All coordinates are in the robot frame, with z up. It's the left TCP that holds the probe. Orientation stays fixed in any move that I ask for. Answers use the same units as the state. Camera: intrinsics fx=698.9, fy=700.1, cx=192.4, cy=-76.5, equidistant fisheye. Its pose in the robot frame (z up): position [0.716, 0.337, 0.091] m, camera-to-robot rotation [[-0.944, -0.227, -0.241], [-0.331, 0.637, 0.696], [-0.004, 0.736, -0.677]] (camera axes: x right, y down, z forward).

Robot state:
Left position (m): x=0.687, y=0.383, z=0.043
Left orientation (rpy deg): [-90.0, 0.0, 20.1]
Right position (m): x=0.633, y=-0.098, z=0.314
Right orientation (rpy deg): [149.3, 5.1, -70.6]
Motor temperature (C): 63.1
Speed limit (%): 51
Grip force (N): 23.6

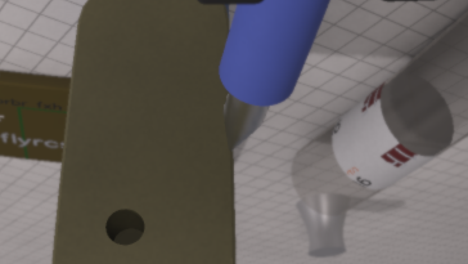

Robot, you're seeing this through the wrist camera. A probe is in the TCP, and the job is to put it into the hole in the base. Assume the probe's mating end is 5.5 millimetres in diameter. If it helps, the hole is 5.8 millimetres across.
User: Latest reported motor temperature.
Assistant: 63.1 C
